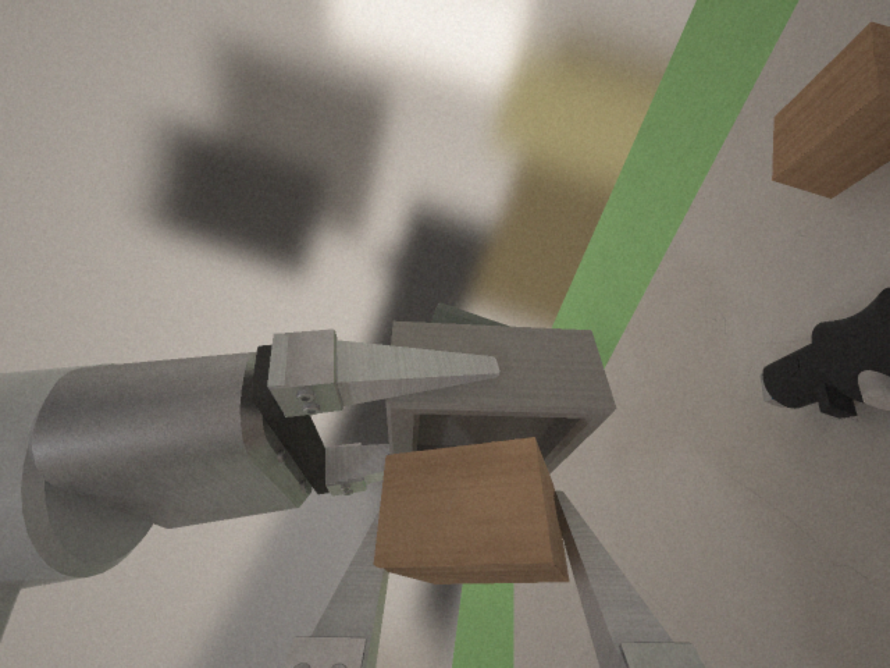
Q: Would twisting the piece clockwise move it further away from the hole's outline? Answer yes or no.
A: No
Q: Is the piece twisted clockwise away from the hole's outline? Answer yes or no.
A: No
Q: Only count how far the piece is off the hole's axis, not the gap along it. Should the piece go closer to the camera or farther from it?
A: Farther
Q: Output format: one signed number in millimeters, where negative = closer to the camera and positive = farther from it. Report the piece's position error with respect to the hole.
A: -3
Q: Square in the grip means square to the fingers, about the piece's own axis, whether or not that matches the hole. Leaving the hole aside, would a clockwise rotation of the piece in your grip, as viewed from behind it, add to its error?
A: No
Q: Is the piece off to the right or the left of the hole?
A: It's off to the left.
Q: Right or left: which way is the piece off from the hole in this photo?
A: It's off to the left.
